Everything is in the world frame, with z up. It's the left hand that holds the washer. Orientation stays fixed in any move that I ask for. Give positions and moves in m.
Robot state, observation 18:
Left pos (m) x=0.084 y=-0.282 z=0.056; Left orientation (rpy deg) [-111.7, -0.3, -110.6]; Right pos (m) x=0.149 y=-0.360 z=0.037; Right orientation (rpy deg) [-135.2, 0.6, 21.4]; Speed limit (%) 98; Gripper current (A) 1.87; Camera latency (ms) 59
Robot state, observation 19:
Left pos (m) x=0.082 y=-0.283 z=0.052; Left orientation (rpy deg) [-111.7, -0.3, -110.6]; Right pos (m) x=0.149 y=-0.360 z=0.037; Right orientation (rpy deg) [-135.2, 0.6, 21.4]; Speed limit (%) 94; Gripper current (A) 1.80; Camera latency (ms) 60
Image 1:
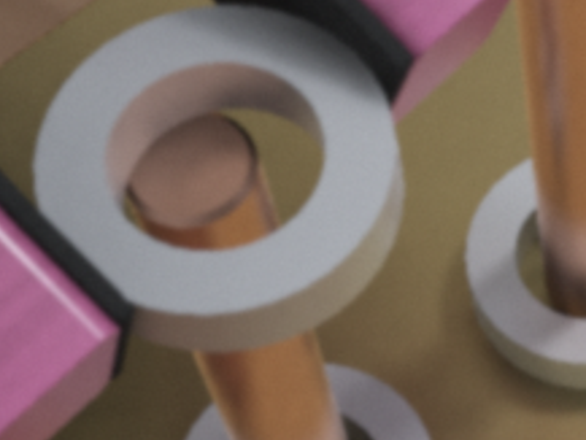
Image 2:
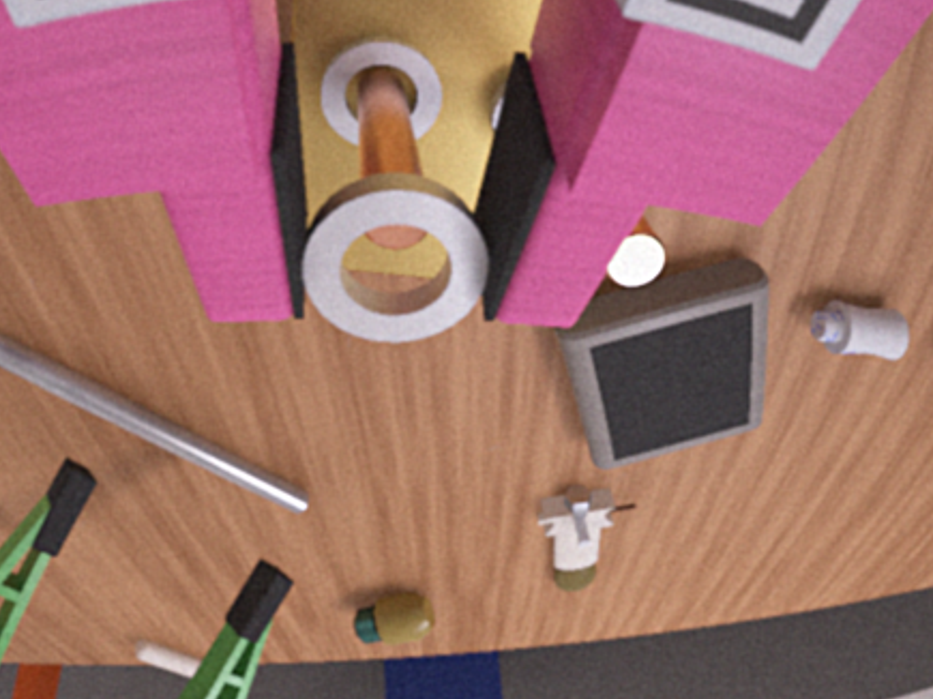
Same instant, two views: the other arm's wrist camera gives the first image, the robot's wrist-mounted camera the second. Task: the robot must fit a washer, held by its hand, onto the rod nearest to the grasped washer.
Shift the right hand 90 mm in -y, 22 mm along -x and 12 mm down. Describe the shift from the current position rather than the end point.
x=-0.022 y=-0.090 z=-0.012

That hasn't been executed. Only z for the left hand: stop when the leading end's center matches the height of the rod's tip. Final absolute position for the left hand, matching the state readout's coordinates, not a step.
x=0.082 y=-0.283 z=0.052

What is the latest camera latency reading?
60 ms
